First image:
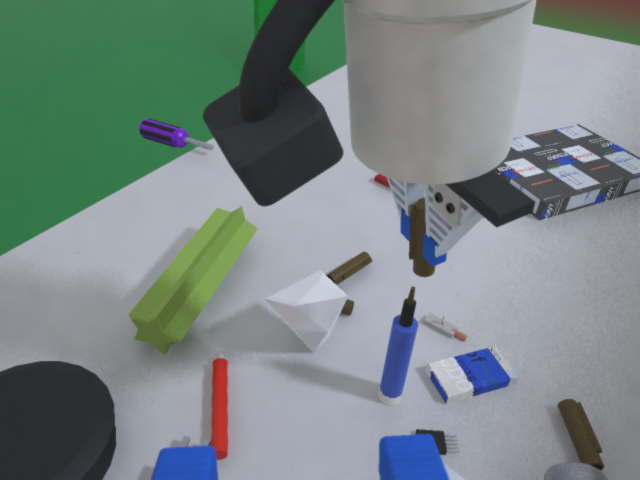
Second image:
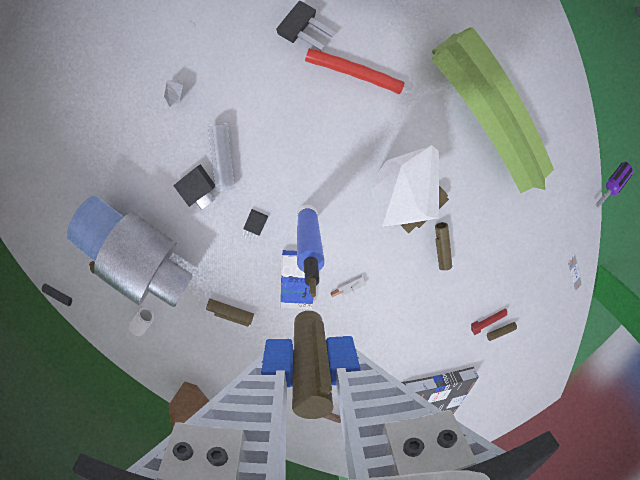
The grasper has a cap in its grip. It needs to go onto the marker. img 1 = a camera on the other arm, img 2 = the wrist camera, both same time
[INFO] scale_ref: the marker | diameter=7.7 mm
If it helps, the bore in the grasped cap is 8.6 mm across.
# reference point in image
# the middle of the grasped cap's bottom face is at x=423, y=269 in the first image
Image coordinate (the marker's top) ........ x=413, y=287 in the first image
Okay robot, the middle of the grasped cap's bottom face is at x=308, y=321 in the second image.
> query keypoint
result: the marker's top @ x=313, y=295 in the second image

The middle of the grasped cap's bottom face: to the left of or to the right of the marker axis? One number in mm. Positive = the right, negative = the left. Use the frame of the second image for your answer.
-2.7
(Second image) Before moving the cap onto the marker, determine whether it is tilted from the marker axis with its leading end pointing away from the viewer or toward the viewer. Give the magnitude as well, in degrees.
9° away
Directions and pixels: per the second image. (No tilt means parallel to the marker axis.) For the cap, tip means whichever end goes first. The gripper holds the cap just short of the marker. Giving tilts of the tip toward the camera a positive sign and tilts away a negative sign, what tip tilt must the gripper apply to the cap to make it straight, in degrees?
+9°
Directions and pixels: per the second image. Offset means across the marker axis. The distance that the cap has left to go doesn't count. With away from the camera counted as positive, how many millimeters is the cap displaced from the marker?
2.0 mm
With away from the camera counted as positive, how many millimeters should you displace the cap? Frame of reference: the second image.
-2.0 mm
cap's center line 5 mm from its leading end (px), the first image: x=424, y=262
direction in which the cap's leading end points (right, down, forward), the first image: [0.08, 0.74, 0.67]
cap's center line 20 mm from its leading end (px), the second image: x=310, y=354
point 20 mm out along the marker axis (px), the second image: x=315, y=327
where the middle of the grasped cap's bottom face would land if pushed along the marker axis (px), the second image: x=307, y=299
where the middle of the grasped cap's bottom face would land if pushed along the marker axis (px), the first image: x=419, y=289
